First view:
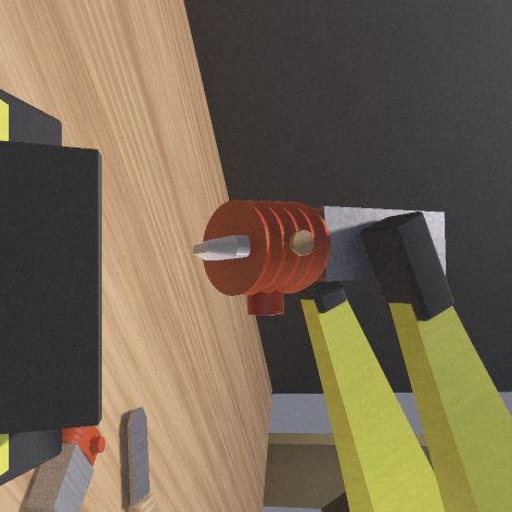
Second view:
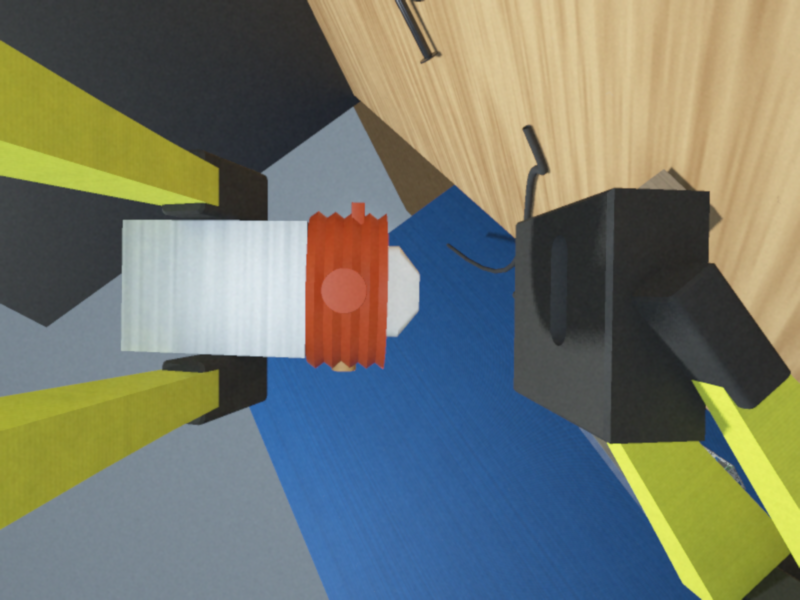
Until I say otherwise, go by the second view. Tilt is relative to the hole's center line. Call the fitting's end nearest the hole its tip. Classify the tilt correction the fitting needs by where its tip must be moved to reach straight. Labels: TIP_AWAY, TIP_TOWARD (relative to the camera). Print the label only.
TIP_AWAY
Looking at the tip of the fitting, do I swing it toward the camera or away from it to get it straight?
Away
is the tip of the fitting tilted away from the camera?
no
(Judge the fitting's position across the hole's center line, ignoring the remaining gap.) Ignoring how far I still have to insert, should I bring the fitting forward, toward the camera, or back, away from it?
I should bring it forward.
